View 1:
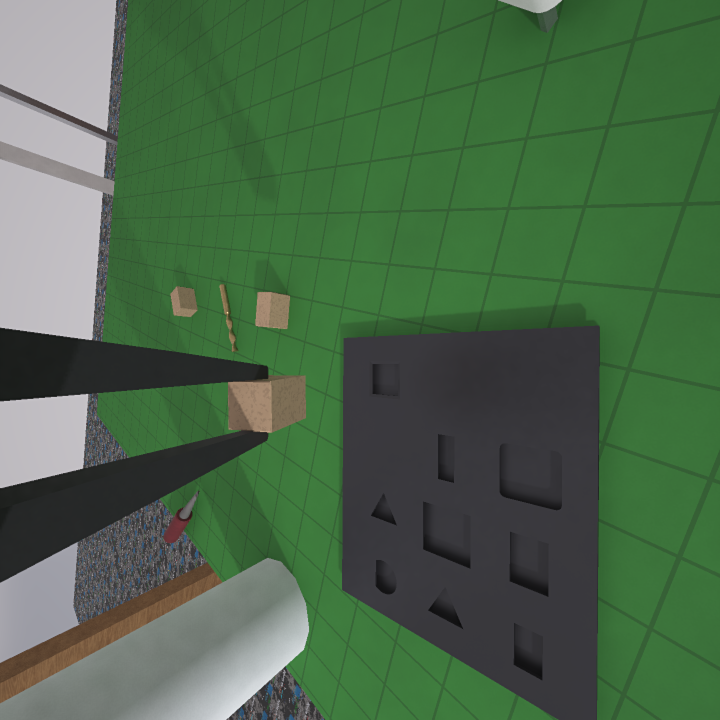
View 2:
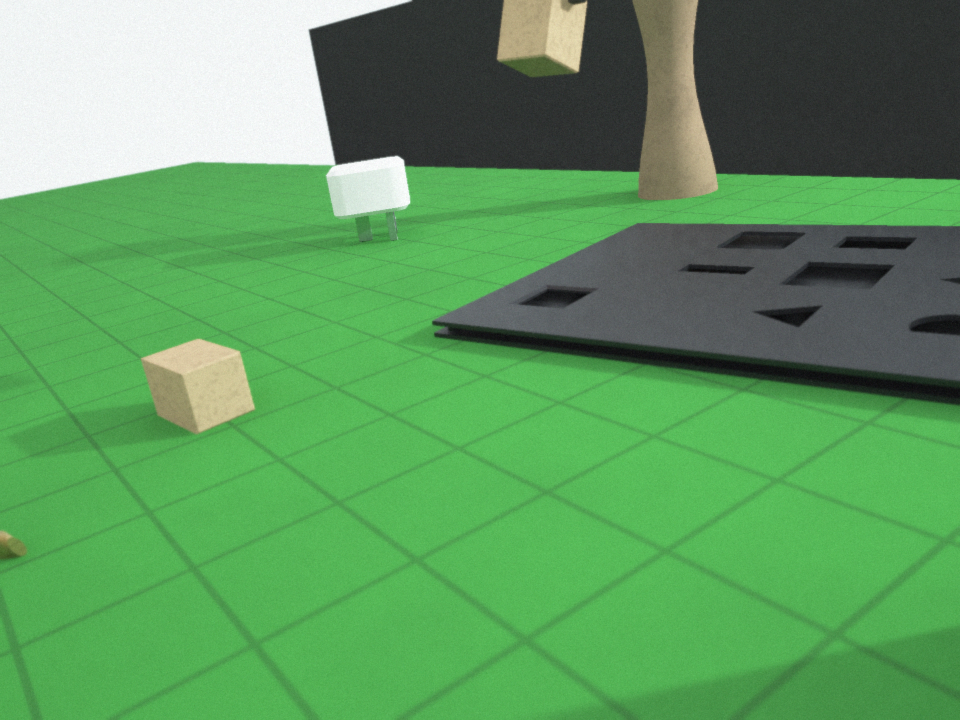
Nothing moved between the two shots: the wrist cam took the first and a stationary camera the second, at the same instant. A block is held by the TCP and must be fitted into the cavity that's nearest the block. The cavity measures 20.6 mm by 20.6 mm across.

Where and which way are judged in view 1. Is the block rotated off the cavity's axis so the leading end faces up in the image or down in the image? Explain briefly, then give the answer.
Leading end at [287, 396]
20 mm back along its center line: [262, 402]
If it were straight, that would be at [249, 400]
The difference has a component of 3.4 px down in the image
At about 2.41 px/mm, that's 3.4 / 2.41 = 1.4 mm
Its tail end leans asin(1.4 / 20) = 4° that way, so its leading end points up in the image
Answer: Up

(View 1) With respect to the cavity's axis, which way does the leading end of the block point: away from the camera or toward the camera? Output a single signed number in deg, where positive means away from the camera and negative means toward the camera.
21
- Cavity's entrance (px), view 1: [384, 379]
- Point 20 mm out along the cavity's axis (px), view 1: [365, 381]
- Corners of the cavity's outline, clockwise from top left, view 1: [371, 363], [397, 364], [397, 396], [371, 394]
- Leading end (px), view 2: [537, 67]
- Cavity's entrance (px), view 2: [554, 296]
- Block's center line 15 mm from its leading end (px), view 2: [543, 21]
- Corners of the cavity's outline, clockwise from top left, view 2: [515, 302], [547, 286], [592, 289], [561, 306]
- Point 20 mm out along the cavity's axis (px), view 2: [547, 243]
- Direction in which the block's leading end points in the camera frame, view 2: [-0.12, 0.99, 0.07]
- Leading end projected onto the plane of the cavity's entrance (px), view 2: [563, 296]
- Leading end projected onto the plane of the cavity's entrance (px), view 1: [384, 385]

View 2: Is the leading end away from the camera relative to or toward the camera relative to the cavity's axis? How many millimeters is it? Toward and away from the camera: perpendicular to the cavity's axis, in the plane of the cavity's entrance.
2.3 mm toward

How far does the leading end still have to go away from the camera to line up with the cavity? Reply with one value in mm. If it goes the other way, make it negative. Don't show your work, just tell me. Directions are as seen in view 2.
2.3

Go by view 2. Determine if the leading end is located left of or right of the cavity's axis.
Right
